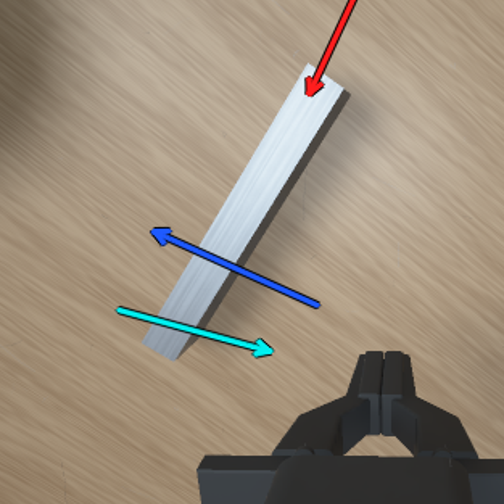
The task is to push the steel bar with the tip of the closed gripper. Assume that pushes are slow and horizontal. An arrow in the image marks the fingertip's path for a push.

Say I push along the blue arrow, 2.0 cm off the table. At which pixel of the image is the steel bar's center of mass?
(245, 219)

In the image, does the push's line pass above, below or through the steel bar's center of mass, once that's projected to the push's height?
Below it

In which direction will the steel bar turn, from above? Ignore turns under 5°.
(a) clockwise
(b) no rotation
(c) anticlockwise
a
